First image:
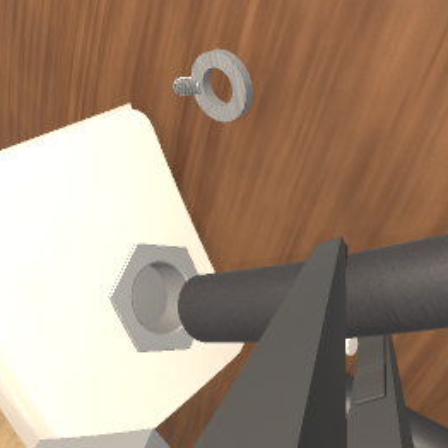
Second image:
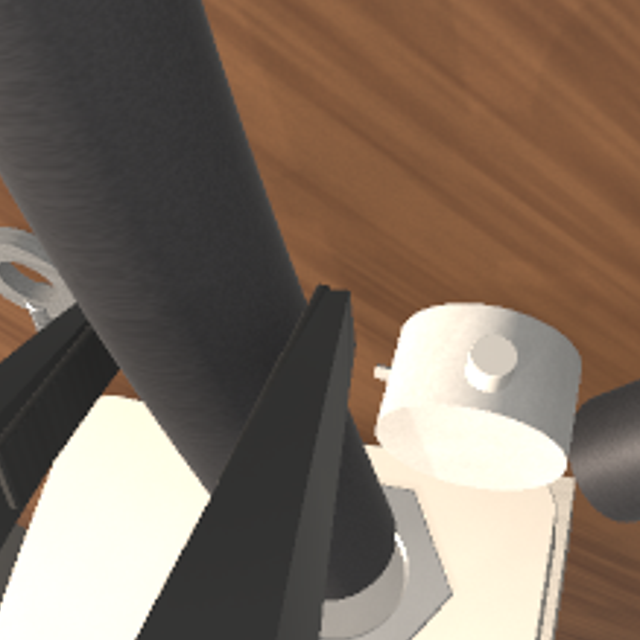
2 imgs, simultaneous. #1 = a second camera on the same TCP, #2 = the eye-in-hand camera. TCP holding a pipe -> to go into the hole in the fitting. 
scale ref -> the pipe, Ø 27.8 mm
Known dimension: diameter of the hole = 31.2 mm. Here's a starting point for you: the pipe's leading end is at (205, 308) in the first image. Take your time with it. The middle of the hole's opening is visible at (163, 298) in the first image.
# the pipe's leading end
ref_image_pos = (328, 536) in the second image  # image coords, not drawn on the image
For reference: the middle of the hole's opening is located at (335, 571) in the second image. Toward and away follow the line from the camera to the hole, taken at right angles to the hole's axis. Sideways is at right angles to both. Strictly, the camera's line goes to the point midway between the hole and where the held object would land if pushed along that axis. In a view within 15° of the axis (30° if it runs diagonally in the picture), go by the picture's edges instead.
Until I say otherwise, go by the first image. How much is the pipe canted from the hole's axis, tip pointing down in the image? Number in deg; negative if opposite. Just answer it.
4
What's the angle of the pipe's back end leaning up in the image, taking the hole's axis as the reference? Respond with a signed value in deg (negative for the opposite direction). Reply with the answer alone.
4
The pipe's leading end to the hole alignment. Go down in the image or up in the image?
up
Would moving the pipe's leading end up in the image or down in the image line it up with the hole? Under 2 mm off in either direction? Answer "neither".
up
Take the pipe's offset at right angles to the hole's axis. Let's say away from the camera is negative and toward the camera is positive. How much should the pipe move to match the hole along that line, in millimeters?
+2 mm
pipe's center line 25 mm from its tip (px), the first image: (249, 306)
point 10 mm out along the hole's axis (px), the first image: (177, 299)
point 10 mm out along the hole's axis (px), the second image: (326, 557)
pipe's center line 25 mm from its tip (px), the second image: (295, 481)
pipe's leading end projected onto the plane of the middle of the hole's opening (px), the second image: (350, 575)
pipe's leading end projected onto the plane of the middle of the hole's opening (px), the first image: (166, 305)
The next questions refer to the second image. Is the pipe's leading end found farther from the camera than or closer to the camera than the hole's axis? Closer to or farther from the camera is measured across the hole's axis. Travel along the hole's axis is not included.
closer
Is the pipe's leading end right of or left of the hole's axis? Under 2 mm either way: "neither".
right
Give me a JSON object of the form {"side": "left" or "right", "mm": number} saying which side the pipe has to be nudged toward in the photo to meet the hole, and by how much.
{"side": "left", "mm": 3}
